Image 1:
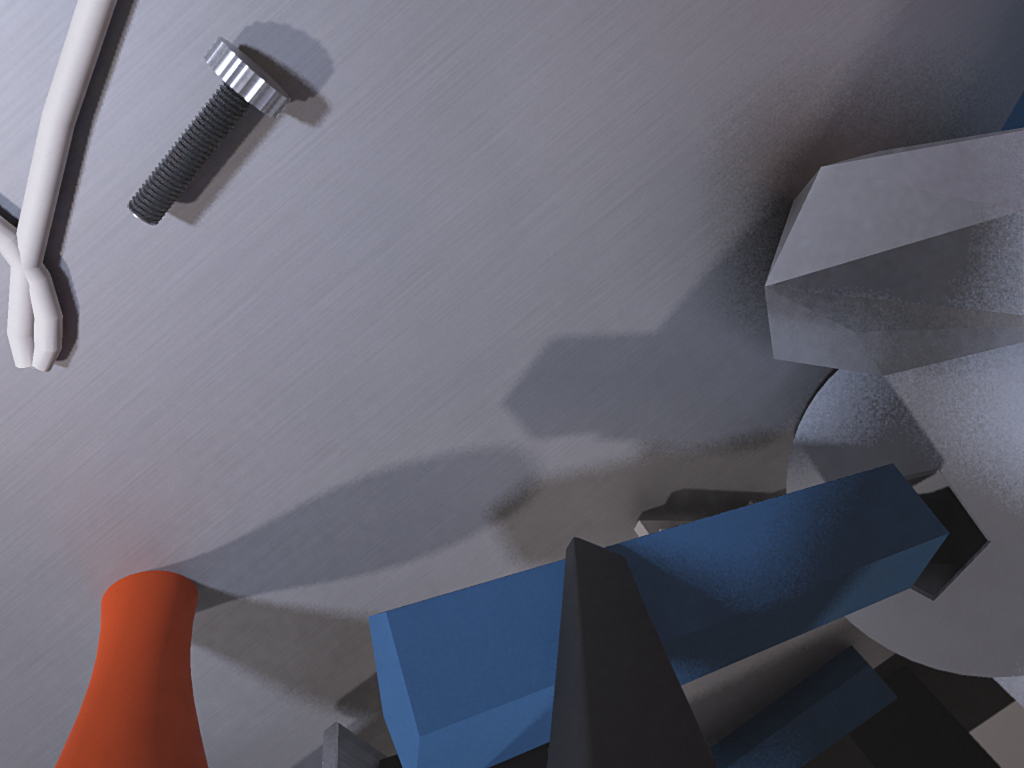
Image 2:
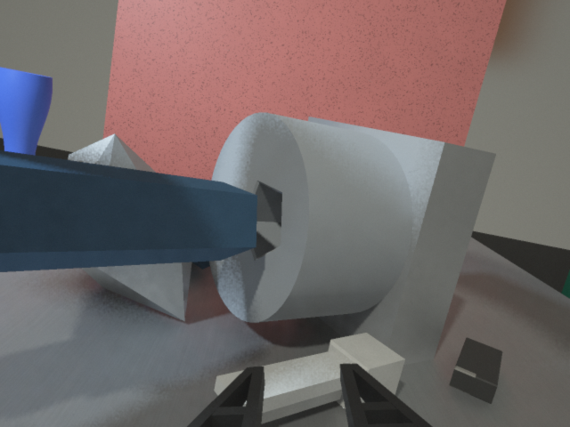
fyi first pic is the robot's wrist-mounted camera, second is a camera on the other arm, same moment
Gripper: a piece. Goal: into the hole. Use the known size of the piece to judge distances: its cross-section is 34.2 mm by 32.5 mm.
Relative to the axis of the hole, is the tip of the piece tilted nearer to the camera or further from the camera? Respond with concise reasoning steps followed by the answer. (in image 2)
If it were straight, the piece would be seen about 64° from end-on
It's seen about 45° from end-on
Its rear end leans 64 - 45 = 19° nearer to the camera, so its tip points further from the camera
=> further

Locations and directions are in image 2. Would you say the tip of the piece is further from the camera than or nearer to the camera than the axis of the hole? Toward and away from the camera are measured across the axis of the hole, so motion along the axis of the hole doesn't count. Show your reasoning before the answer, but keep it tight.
Image 2: tip at (231, 221), hole at (262, 220)
Image 1: tip at (882, 522), hole at (913, 530)
Let g be the gap along the axis, d the offset away from image 2's camera, and s the offset downward in image 2
s ≈ 1.1 mm
In image 2 it looks 13.3 mm out along the axis: 0.86 g + 0.5 d = 13.3
In image 1 it looks -1.1 mm across the axis (down is positive): -0.93 d - 0.37 s = -1.1
Solving: g = 15.0 mm, d = 0.7 mm
=> further

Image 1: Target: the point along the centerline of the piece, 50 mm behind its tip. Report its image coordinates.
(748, 569)

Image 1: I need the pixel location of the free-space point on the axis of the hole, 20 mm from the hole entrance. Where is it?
(874, 525)

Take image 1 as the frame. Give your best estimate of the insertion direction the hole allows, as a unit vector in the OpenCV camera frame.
[0.85, 0.18, 0.50]

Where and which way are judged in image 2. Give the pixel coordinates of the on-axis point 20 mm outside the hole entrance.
(221, 218)

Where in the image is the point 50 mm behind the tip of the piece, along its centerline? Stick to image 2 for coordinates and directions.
(125, 216)

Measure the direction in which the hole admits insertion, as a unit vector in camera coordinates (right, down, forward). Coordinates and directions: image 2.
[0.84, 0.05, 0.55]

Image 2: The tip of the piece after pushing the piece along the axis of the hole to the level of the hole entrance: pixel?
(261, 222)

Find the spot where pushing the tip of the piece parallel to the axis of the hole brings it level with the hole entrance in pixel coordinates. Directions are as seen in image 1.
(911, 526)
